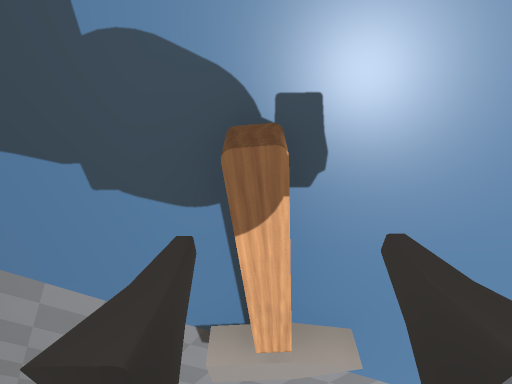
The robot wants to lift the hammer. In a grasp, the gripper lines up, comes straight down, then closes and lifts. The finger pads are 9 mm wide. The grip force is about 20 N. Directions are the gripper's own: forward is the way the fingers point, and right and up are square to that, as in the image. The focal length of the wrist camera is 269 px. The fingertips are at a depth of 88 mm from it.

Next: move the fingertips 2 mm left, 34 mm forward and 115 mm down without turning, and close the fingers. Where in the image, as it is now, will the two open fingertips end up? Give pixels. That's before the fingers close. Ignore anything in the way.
[226, 324] and [317, 323]

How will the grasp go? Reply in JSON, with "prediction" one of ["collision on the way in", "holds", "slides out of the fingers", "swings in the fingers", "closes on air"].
{"prediction": "holds"}
